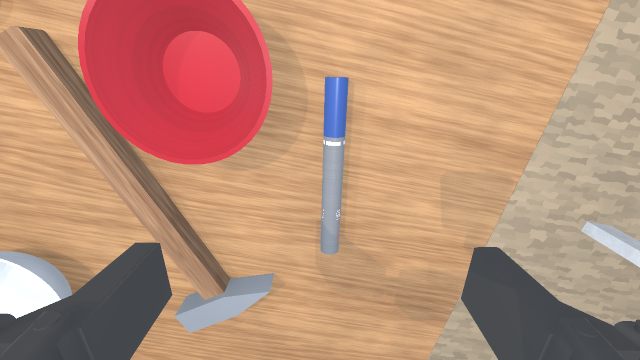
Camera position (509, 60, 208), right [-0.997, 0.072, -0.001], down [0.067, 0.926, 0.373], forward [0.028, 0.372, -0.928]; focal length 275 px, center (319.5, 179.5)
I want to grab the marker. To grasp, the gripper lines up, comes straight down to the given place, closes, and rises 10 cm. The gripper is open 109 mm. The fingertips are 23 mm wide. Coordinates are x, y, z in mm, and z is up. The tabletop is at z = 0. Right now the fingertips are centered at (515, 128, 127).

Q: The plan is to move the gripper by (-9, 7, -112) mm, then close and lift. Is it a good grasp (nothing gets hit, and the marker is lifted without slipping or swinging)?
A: No.
